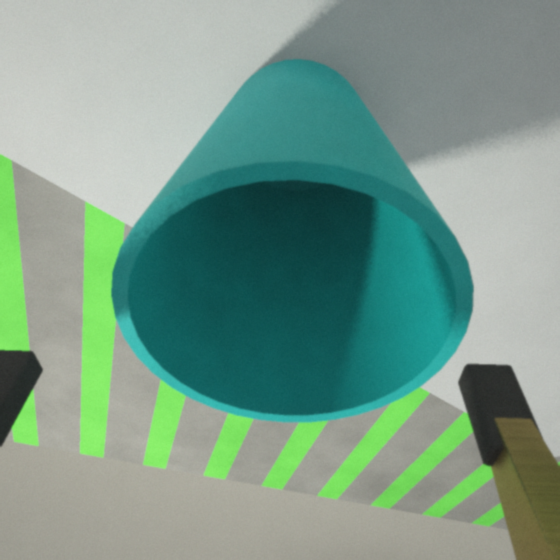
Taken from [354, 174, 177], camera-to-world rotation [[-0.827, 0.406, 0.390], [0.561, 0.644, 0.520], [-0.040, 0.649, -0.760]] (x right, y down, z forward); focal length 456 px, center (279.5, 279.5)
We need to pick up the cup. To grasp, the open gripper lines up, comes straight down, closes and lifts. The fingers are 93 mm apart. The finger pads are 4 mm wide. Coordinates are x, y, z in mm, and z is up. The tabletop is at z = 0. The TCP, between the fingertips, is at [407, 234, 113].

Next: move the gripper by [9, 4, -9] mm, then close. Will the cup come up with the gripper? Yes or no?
No

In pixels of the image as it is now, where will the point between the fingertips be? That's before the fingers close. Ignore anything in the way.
[232, 356]

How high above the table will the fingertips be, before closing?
103 mm
